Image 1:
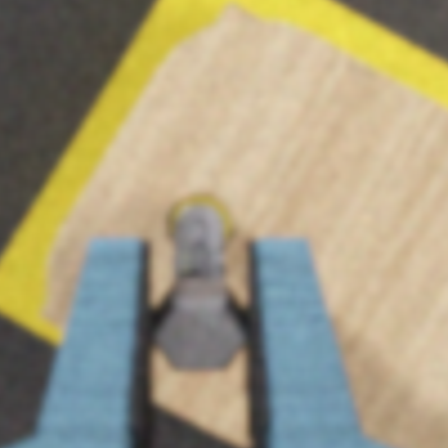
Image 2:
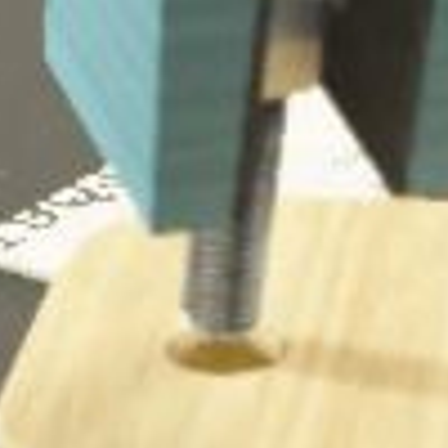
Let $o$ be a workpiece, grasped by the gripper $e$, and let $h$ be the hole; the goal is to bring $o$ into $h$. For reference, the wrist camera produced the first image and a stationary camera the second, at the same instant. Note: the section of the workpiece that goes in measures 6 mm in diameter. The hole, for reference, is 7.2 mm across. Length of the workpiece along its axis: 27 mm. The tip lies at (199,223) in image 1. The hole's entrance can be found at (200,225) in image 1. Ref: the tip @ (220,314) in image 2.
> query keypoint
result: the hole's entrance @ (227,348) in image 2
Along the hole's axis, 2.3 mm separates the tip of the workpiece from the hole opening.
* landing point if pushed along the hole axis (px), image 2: (221,344)
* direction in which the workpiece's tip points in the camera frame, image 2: [-0.09, 0.78, 0.62]
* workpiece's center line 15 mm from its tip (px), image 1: (199,283)
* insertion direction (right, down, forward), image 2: [0.03, 0.91, 0.41]

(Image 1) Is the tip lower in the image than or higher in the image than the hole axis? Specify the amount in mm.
0.8 mm higher

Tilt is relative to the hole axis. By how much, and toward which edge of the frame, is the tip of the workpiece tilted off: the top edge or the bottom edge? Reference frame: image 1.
16° toward the top edge

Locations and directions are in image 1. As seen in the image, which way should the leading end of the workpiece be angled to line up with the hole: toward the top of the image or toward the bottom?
bottom
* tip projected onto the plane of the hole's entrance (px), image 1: (199,219)
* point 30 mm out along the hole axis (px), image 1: (194,283)

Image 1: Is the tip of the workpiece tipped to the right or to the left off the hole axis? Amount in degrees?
1° left

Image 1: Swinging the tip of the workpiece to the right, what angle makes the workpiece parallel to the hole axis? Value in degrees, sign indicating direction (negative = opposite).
+1

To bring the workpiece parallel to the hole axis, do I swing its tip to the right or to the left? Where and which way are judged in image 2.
right

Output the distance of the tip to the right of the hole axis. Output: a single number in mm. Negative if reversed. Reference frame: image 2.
-0.4
